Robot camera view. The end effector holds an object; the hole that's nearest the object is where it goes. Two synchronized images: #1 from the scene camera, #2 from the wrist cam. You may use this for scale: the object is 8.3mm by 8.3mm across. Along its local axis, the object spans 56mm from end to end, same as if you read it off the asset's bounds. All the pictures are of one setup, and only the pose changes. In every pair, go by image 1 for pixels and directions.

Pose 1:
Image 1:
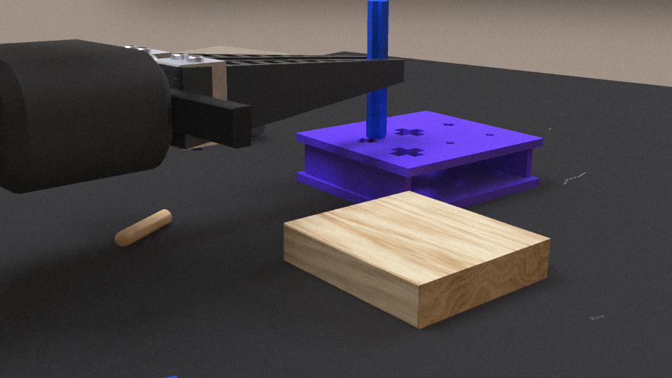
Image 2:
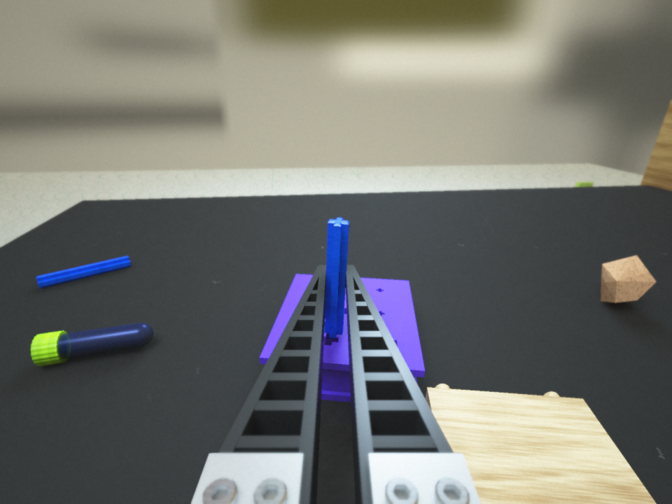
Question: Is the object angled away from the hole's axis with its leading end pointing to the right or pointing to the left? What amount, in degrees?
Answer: right, 1°
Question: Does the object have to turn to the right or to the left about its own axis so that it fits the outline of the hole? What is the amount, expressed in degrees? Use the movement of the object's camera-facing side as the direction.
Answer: right, 2°
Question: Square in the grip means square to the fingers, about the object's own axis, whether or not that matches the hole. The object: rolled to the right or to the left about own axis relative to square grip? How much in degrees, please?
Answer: left, 8°
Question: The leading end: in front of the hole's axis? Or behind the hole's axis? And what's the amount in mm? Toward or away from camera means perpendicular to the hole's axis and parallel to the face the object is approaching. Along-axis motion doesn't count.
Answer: behind, 1 mm
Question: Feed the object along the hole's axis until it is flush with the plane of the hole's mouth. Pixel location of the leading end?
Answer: x=376, y=139

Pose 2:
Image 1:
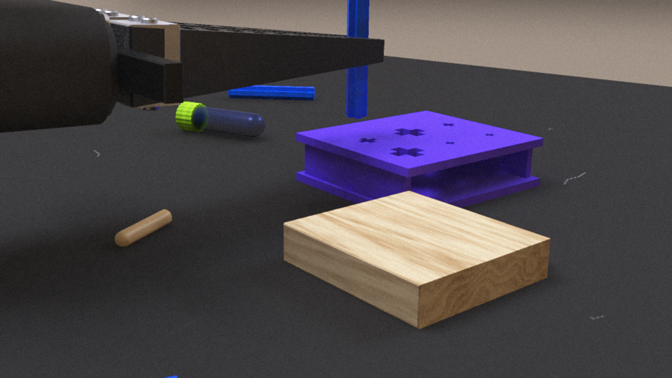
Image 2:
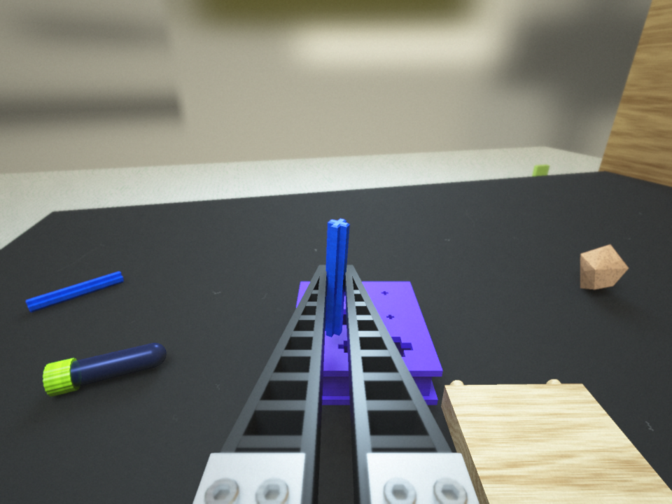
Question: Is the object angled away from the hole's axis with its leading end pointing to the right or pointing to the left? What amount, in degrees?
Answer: 0°
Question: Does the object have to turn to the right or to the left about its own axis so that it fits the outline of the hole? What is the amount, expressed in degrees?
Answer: right, 25°
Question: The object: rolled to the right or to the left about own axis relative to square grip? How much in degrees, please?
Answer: left, 25°
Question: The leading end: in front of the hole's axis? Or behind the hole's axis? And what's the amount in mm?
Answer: behind, 5 mm
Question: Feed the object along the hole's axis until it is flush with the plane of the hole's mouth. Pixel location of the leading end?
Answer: x=355, y=136

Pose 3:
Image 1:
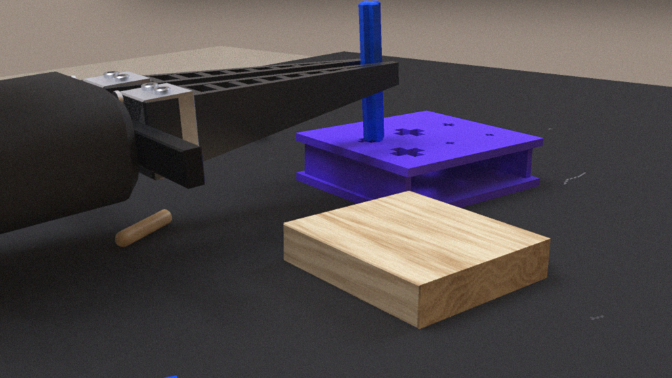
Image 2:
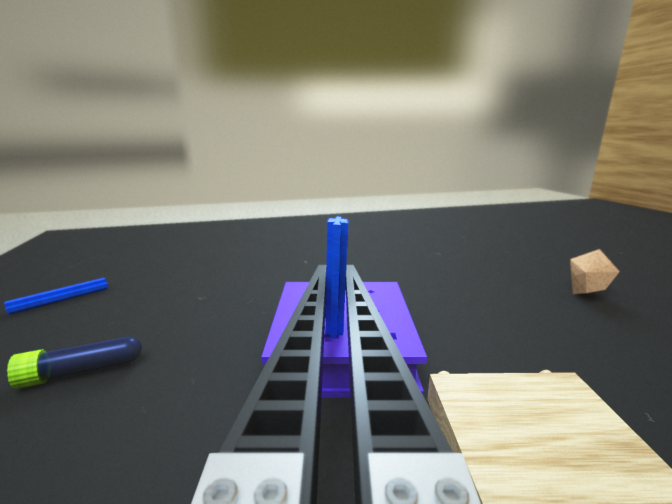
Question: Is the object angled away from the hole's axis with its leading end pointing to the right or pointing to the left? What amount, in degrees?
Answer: right, 3°
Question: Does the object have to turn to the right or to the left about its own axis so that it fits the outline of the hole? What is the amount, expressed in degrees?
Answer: right, 6°
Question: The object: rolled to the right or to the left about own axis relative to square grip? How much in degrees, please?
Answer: left, 6°
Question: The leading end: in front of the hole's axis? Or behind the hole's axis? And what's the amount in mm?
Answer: in front, 1 mm
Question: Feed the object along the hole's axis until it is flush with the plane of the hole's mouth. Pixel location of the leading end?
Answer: x=373, y=140
